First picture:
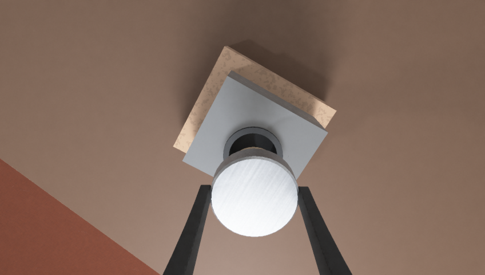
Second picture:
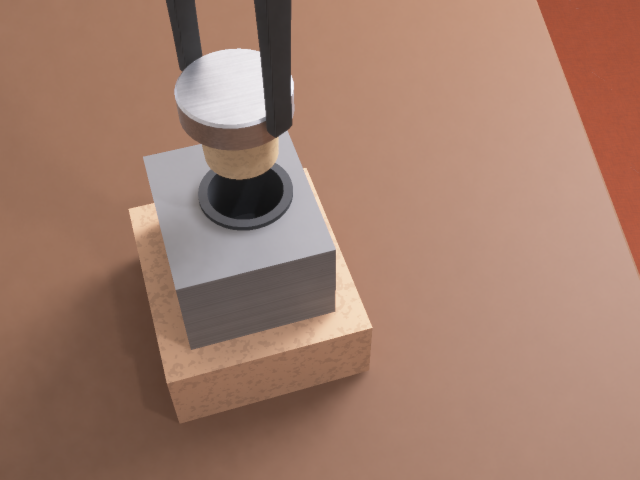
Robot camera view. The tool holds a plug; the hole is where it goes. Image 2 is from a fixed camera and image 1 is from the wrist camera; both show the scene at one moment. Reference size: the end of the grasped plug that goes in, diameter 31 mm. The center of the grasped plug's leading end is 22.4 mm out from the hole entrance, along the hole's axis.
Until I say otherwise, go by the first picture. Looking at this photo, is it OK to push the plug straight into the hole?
Yes. It's lined up and straight, so slide it straight in.
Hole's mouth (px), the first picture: [252, 156]
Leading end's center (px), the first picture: [253, 170]
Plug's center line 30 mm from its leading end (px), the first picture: [254, 194]
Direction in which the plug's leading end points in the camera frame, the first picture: [0.02, -0.29, 0.96]
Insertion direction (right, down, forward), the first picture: [0.02, -0.29, 0.96]
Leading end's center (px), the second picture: [241, 152]
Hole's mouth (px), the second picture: [245, 190]
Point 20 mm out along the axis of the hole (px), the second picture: [241, 156]
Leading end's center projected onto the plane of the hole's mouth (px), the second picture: [246, 189]
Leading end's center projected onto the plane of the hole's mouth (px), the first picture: [252, 157]
